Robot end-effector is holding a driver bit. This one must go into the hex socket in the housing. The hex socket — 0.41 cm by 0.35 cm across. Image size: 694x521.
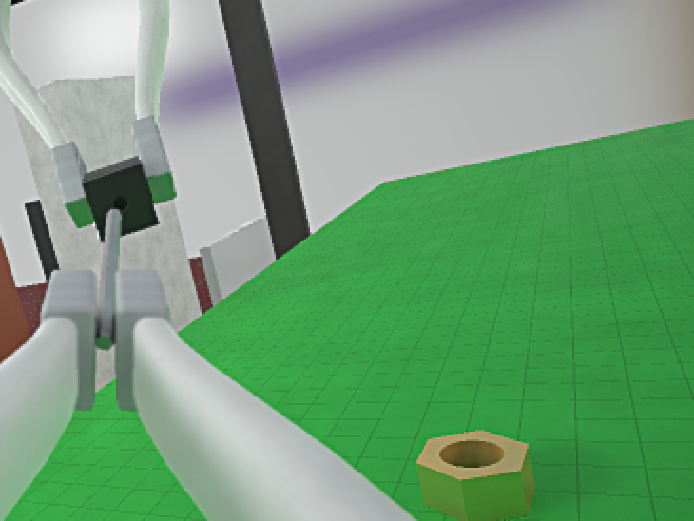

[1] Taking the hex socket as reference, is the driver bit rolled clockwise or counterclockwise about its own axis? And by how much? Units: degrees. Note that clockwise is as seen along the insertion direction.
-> Can't tell exactly from this view: probably between 22° clockwise and 13° counterclockwise. A closer look or another angle would help.
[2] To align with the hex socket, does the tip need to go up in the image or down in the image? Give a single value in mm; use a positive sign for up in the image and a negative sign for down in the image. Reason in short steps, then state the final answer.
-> Tip at (114, 214), hex socket at (120, 204)
Gap along the axis ≈ 20.6 mm
Pushed straight in, it lands at (114, 201)
Its miss has a component of 2.2 px up in the image
Scale that way ≈ 3.47 px/mm
Offset = 2.2 / 3.47 = 0.6 mm
Answer: -0.6
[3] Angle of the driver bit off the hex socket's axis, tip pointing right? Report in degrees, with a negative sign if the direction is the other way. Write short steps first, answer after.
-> Tip at (114, 214)
50 mm back along its center line: (107, 306)
If it were straight, that would be at (114, 264)
The difference has a component of 6.8 px left
At about 5.34 px/mm, that's 6.8 / 5.34 = 1.3 mm
Its tail end leans asin(1.3 / 50) = 1° that way, so its tip points right
Answer: +1
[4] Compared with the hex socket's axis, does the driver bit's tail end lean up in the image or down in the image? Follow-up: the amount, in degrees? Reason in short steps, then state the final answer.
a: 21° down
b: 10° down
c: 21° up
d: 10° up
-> Tip at (114, 214)
50 mm back along its center line: (107, 306)
If it were straight, that would be at (114, 264)
The difference has a component of 43.4 px down in the image
At about 5.12 px/mm, that's 43.4 / 5.12 = 8.5 mm
Its tail end leans asin(8.5 / 50) = 10° that way, so its tip points up in the image
Answer: b
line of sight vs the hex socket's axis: 10°
